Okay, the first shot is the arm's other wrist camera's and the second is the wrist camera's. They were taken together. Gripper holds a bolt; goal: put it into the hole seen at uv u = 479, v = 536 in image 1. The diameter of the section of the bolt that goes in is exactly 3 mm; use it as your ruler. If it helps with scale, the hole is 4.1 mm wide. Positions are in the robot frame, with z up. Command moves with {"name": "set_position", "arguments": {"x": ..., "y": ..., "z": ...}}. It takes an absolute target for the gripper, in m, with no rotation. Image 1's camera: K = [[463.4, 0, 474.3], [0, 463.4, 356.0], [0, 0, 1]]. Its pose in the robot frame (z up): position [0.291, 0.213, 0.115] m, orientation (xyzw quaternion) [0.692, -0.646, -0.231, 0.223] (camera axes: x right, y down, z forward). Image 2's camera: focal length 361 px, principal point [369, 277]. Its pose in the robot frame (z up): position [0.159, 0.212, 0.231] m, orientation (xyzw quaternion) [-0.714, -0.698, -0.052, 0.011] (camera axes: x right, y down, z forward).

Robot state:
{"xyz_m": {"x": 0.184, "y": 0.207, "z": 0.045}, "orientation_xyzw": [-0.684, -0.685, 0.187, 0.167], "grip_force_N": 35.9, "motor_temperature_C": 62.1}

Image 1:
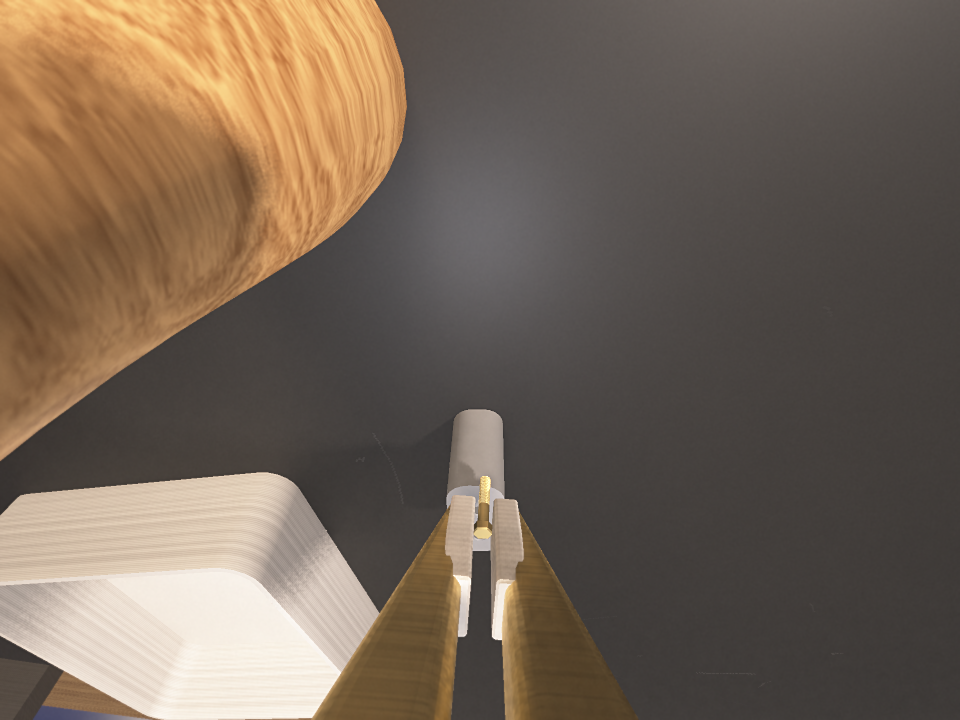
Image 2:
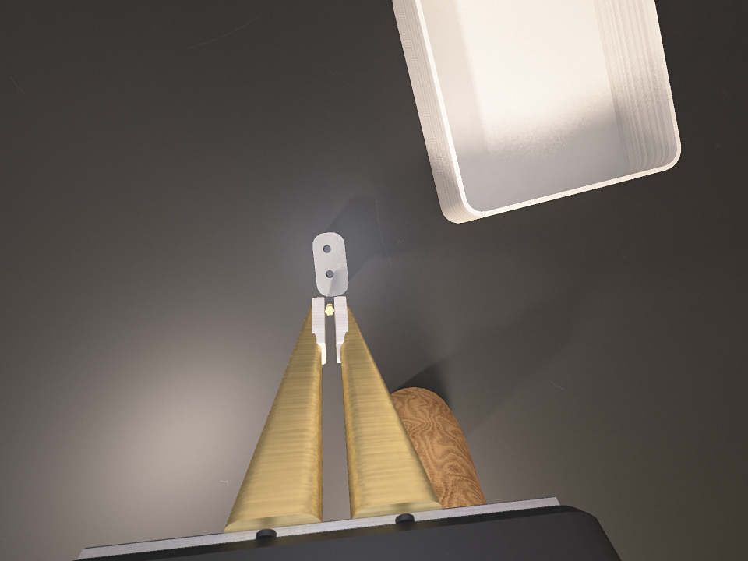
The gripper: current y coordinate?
0.207

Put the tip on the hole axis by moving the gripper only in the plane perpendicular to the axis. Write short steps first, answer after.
Now at {"x": 0.184, "y": 0.207, "z": 0.045}
Move by {"x": -0.031, "y": 0.000, "z": 0.000}
x: 0.184 - 0.031 = 0.153
y: 0.207 + 0.000 = 0.207
z: 0.045 + 0.000 = 0.045
Answer: {"name": "set_position", "arguments": {"x": 0.153, "y": 0.207, "z": 0.045}}
